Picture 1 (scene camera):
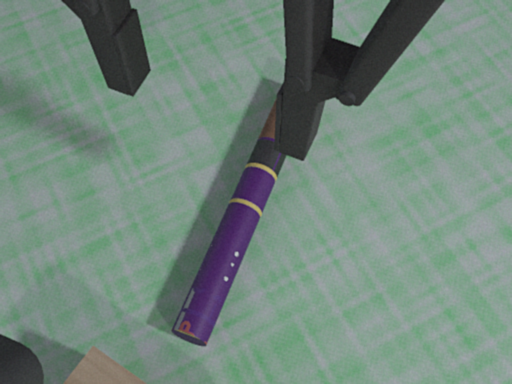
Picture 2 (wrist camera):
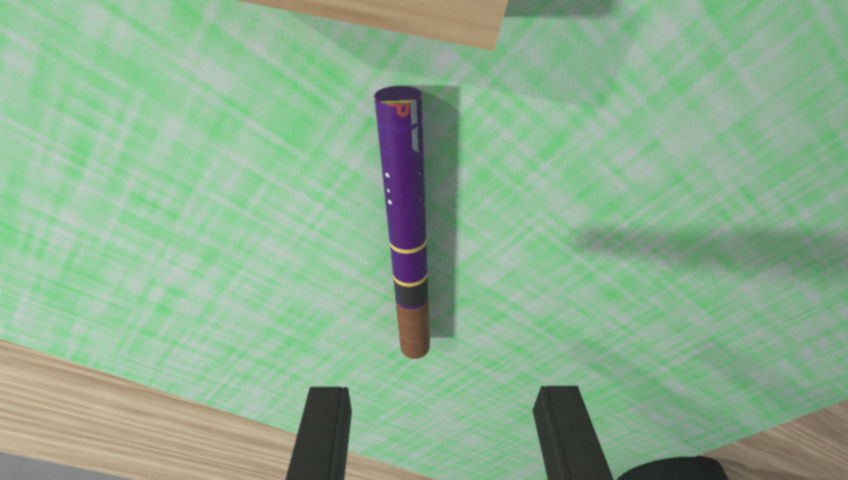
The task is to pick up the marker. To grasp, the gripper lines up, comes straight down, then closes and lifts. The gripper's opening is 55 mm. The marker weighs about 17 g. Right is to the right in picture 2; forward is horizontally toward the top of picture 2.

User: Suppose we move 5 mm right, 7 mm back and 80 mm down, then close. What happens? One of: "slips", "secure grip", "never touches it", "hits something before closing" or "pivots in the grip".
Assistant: secure grip

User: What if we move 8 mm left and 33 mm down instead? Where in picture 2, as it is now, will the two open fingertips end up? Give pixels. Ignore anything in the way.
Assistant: [336, 312] and [492, 312]

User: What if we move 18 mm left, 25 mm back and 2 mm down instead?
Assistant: [306, 433] and [470, 432]

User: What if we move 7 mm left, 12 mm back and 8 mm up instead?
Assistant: [327, 446] and [510, 444]

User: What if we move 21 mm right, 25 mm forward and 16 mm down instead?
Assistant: [421, 298] and [611, 298]

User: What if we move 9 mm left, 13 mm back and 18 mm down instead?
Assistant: [335, 371] and [493, 370]

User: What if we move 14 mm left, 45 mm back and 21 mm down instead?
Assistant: [332, 411] and [470, 410]

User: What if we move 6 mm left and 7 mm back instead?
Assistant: [334, 410] and [513, 409]
